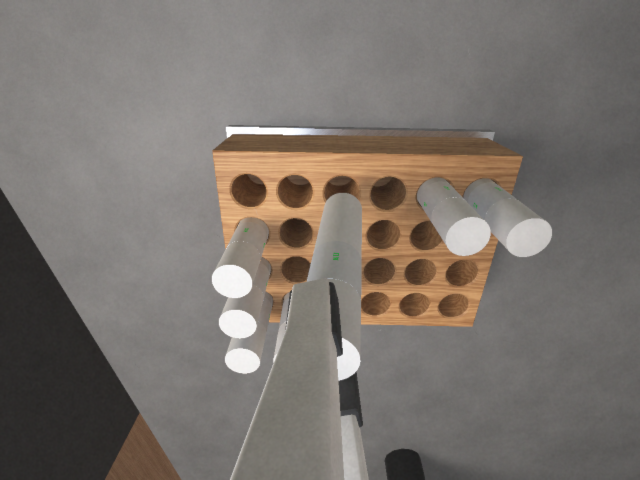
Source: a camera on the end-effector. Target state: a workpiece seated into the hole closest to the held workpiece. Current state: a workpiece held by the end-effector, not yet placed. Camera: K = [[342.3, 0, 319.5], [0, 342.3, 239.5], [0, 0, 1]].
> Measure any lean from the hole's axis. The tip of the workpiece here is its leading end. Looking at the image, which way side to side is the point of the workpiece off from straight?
Right
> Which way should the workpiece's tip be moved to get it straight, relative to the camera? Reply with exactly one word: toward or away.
away
